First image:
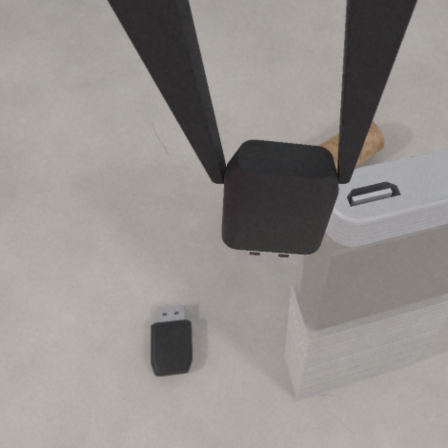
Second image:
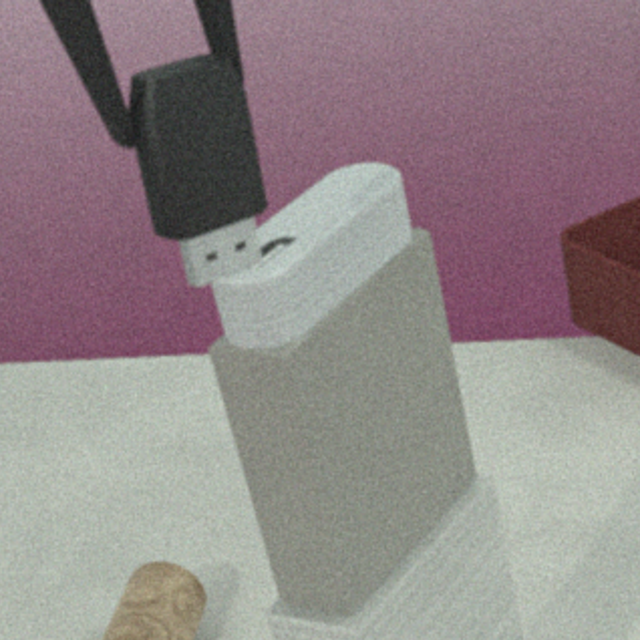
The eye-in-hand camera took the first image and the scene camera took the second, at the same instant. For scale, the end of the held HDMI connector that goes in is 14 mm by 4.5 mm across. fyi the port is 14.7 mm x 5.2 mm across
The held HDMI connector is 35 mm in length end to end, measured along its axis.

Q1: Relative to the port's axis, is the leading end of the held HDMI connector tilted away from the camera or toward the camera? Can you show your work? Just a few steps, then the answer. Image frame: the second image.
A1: Leading end at (223, 273)
30 mm back along its center line: (185, 96)
If it were straight, that would be at (176, 102)
The difference has a component of 4.2 px away from the camera
At about 1.98 px/mm, that's 4.2 / 1.98 = 2.1 mm
Its upper end leans asin(2.1 / 30) = 4° that way, so its leading end points toward the camera
So: toward

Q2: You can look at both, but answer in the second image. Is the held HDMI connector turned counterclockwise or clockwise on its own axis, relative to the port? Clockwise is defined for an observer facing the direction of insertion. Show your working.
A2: Across its leading end, its midline runs from (190, 285) to (255, 260)
Matched to the port, that would run from (199, 287) to (246, 259)
So it's rolled about 18° clockwise
So: clockwise

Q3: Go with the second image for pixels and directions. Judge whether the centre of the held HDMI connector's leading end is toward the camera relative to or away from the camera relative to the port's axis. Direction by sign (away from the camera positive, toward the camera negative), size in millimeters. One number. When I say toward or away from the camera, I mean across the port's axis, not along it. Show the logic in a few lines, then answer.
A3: The second image: leading end at (223, 273), port at (266, 252)
The first image: leading end at (267, 254), port at (372, 192)
Let g be the gap along the axis, d the offset away from the second image's camera, and s the offset to the right in the second image
s ≈ -8.6 mm
In the second image it looks -1.9 mm out along the axis: 0.93 g + 0.38 d = -1.9
In the first image it looks -19.8 mm out along the axis: 0.57 g + 0.79 d - 0.22 s = -19.8
Solving: g = 13.0 mm, d = -36.8 mm
So: -36.8
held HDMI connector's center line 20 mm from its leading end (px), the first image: (277, 205)
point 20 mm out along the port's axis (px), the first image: (386, 147)
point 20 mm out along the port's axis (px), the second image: (241, 152)
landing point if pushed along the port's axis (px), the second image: (241, 341)
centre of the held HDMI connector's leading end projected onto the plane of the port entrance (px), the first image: (267, 279)
